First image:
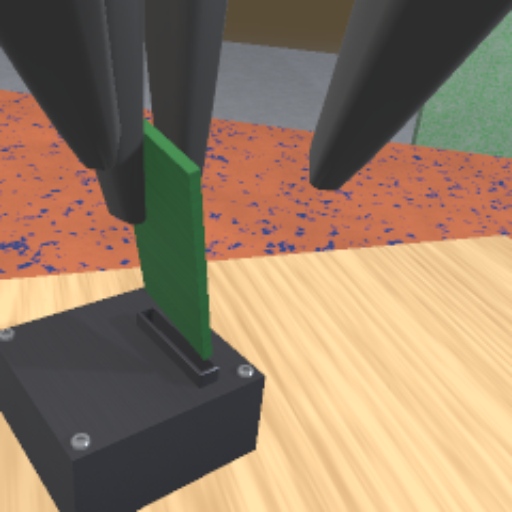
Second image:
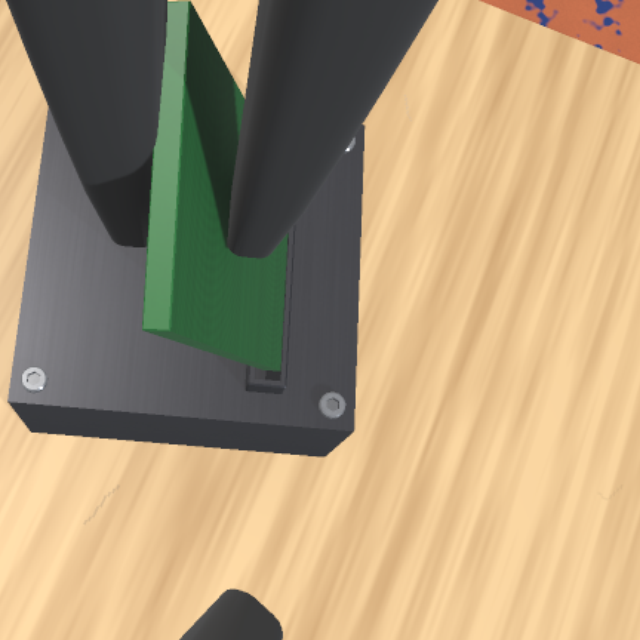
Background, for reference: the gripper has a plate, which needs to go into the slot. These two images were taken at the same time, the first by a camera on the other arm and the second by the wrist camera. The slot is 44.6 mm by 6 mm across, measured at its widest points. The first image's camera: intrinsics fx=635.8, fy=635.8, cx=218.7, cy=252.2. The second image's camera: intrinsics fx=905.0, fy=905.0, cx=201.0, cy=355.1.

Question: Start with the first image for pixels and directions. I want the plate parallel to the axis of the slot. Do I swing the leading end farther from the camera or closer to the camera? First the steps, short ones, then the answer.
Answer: If it were straight, the plate would be seen about 55° from end-on
It's seen about 37° from end-on
Its tail end leans 55 - 37 = 18° closer to the camera, so its leading end points farther from the camera
Answer: Closer
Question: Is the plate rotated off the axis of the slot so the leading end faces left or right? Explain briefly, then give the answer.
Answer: Leading end at [177, 321]
50 mm back along its center line: [165, 230]
If it were straight, that would be at [182, 203]
The difference has a component of 15.3 px left
At about 2.95 px/mm, that's 15.3 / 2.95 = 5.2 mm
Its tail end leans asin(5.2 / 50) = 6° that way, so its leading end points right
Answer: Right
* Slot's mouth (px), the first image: [175, 337]
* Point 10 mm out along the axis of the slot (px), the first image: [176, 316]
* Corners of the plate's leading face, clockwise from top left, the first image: [144, 289], [152, 285], [212, 355], [204, 360]
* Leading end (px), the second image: [277, 275]
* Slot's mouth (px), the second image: [273, 286]
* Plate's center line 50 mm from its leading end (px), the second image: [231, 229]
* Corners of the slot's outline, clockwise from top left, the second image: [266, 196], [291, 199], [280, 381], [254, 378]
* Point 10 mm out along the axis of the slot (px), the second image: [278, 271]
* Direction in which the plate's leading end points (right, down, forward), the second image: [0.24, 0.07, 0.97]
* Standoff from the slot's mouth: 8.0 mm
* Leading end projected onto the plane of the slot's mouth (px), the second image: [273, 287]
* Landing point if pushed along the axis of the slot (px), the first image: [176, 337]
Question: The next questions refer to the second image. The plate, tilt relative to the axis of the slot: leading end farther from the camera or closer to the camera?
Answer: Farther
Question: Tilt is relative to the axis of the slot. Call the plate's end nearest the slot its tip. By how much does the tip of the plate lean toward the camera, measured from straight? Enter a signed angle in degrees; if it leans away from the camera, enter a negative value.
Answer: -16°
